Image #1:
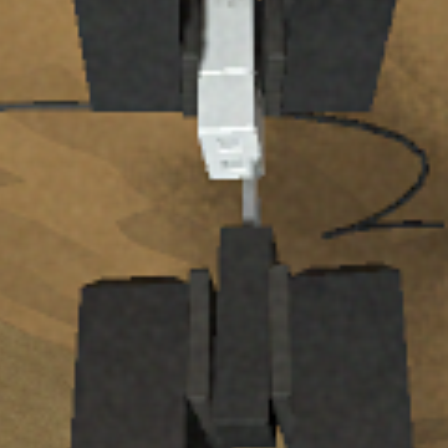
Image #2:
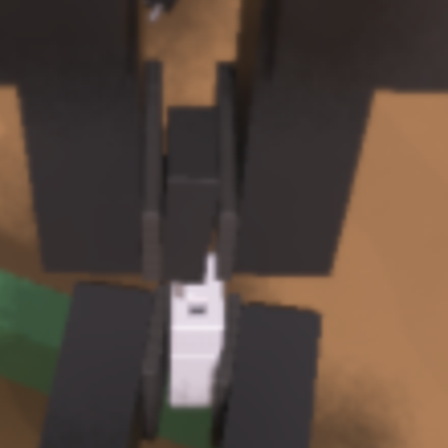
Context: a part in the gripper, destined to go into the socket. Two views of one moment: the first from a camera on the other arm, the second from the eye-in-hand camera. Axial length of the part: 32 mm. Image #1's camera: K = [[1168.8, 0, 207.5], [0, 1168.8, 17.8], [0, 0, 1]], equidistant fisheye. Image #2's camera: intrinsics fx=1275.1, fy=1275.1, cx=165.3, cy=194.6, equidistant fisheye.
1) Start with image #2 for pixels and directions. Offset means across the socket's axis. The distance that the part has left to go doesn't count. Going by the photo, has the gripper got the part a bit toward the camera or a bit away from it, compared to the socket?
A bit toward the camera, 1.4 mm.
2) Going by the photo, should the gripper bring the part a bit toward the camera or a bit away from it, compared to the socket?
A bit away from the camera, 1.4 mm.
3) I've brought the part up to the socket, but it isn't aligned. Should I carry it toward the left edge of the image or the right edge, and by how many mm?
The right edge, 2.7 mm
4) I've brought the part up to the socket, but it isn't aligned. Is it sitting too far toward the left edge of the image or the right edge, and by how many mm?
The left edge, 2.7 mm
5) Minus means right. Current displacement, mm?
2.7 mm
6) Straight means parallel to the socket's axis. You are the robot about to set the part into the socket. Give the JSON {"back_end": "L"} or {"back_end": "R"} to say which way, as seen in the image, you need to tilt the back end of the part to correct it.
{"back_end": "L"}
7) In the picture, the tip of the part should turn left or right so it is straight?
right
